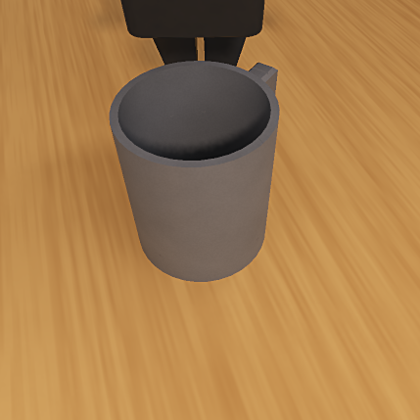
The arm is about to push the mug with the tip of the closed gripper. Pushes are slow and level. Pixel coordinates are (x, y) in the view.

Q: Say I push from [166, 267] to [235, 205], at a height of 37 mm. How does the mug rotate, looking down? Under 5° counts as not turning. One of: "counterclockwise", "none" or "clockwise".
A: counterclockwise
